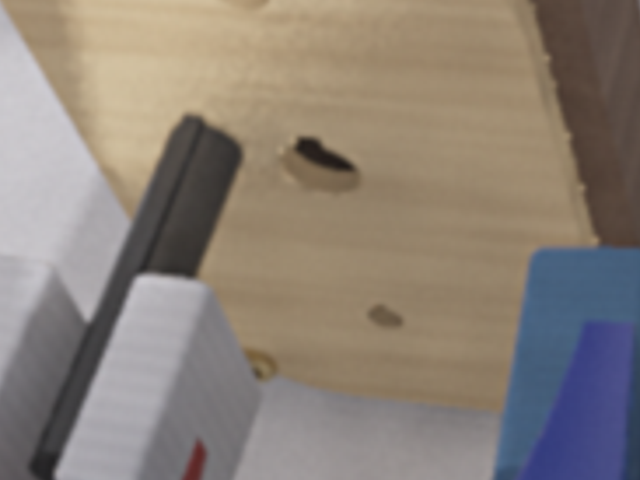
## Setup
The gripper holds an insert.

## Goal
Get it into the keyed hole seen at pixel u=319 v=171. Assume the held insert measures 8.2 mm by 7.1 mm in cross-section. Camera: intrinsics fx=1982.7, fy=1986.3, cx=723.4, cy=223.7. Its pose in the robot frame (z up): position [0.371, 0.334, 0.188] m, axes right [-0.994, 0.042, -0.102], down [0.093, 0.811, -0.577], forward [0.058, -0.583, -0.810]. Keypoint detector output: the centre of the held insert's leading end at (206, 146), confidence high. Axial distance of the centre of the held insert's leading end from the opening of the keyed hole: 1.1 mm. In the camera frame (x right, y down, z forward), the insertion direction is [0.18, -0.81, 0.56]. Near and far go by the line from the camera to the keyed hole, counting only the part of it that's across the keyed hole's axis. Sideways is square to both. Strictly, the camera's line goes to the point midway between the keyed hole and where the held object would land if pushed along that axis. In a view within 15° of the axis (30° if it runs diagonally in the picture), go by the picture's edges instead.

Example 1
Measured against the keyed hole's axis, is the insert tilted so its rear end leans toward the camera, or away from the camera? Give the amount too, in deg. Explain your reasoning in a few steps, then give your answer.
If it were straight, the insert would be seen about 58° from end-on
It's seen about 59° from end-on
Its rear end leans 59 - 58 = 1° away from the camera, so its tip points toward the camera
Final answer: Away, 1°

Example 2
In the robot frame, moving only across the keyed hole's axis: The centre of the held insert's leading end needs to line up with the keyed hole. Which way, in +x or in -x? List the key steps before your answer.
Move right ≈ 10.4 mm, along [-0.86, 0.20, -0.48]
Move away from the camera ≈ -1.0 mm, along [0.46, -0.11, -0.88]
x: 10.4 × -0.86 + -1.0 × 0.46 = -9.4 mm
Final answer: -x

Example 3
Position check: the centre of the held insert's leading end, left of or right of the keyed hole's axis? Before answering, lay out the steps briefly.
Tip at (206, 146), keyed hole at (319, 171)
Gap along the axis ≈ 1.1 mm
Pushed straight in, it lands at (210, 136)
Its miss has a component of 114.8 px left
Scale that way ≈ 11.09 px/mm
Offset = 114.8 / 11.09 = 10.4 mm
Final answer: Left

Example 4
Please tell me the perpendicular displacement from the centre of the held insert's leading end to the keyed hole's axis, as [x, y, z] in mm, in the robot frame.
[-9.4, 2.1, -4.0]

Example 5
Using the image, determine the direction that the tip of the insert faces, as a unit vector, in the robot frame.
[-0.22, -0.97, 0.01]

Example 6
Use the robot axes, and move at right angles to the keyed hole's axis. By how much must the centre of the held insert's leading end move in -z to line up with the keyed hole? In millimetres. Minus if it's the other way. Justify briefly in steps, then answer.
Move right ≈ 10.4 mm, along [-0.86, 0.20, -0.48]
Move away from the camera ≈ -1.0 mm, along [0.46, -0.11, -0.88]
z: 10.4 × -0.48 + -1.0 × -0.88 = -4.1 mm
Final answer: 4.1

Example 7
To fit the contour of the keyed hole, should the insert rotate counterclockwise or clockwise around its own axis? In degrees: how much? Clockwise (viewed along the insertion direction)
Counterclockwise, 3°
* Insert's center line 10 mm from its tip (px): (170, 235)
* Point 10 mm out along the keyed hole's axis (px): (287, 260)
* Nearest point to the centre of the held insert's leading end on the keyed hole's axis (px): (316, 181)
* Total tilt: 1°
